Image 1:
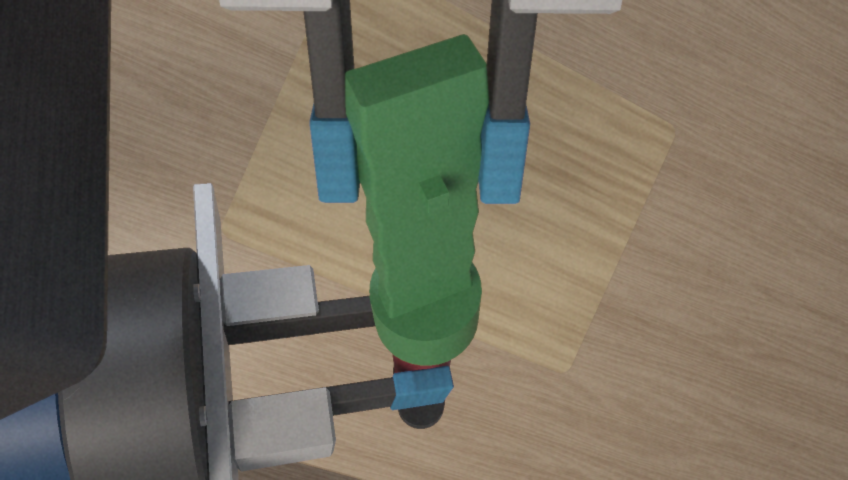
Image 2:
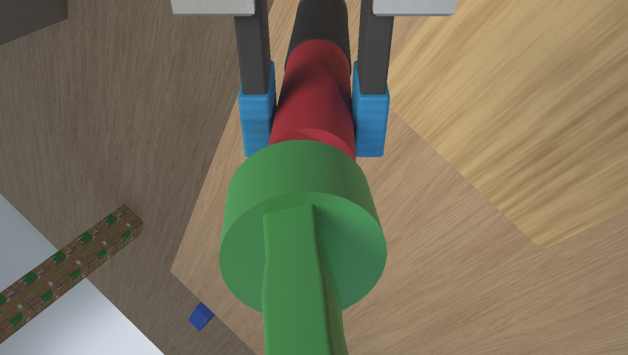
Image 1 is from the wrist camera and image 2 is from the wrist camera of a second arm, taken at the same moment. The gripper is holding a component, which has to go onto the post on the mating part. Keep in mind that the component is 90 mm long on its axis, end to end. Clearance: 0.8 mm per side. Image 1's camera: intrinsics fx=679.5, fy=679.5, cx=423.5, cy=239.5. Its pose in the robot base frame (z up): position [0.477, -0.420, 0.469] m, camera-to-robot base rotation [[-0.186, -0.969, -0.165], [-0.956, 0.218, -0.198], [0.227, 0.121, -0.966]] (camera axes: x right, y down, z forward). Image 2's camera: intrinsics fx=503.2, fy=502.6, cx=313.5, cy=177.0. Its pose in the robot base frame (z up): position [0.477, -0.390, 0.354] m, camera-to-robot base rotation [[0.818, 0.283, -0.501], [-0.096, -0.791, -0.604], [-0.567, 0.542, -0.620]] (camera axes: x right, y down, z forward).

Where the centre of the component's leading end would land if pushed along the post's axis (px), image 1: (426, 328)
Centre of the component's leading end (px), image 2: (298, 202)
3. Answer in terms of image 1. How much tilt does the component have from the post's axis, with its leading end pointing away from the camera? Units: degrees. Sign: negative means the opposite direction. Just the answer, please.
-6.2
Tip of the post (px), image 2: (310, 169)
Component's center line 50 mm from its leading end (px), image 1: (422, 214)
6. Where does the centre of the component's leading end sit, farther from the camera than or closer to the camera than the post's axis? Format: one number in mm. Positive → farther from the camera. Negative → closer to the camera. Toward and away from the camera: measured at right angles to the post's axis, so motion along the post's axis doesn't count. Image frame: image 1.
-1.6
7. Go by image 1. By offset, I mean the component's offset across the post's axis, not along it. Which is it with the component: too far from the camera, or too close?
Too close to the camera, 1.6 mm.
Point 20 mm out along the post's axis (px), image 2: (305, 229)
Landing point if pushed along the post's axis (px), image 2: (301, 171)
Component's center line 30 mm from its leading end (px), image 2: (309, 324)
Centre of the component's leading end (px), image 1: (426, 316)
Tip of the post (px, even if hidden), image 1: (422, 322)
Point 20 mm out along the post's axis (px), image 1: (423, 299)
